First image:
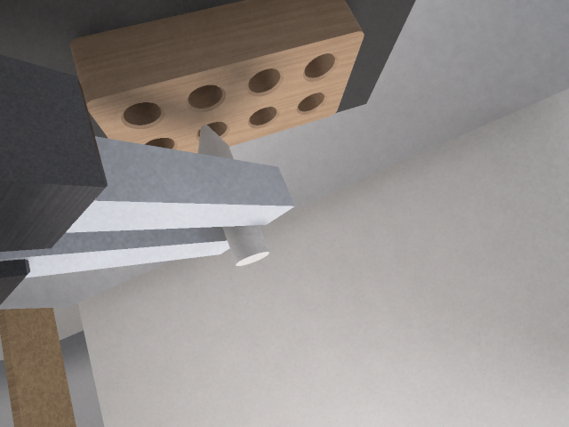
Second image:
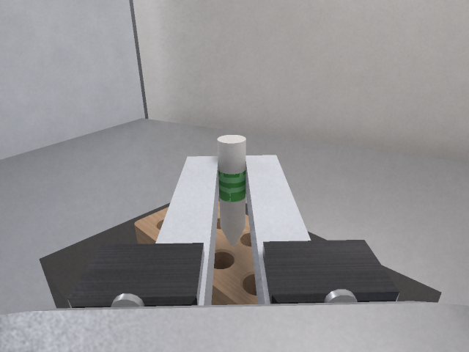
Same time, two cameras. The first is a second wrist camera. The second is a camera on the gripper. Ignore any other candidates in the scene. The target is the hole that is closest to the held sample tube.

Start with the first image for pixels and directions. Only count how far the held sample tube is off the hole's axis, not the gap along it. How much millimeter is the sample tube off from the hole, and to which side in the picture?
4.3 mm to the left
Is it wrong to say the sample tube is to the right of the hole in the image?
Yes
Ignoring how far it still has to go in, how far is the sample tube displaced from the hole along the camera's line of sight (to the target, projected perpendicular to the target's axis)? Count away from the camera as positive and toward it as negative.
+4.4 mm
